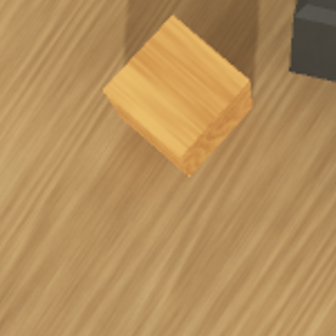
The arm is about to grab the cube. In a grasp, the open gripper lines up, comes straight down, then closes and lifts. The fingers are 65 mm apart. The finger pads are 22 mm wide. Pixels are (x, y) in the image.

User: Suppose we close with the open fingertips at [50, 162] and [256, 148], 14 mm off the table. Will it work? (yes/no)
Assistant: no
